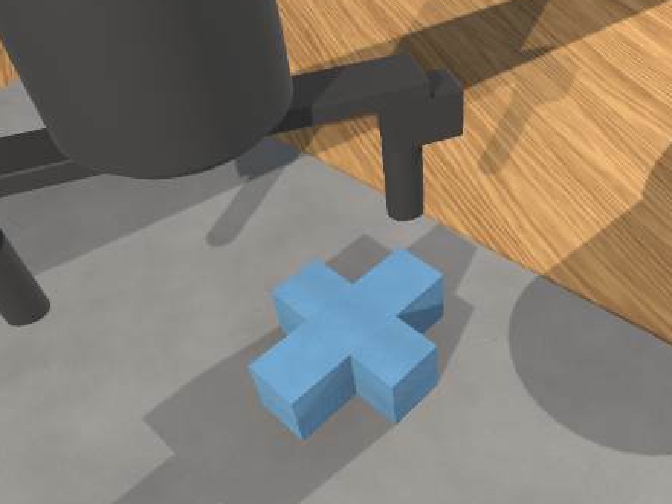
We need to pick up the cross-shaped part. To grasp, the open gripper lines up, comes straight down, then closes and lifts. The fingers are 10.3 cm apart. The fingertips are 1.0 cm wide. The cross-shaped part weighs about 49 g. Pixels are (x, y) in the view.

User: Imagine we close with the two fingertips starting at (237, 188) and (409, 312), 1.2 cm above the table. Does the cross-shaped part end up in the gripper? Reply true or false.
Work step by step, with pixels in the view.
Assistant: Way in: a finger hits the cross-shaped part at (425, 290).
Answer: false
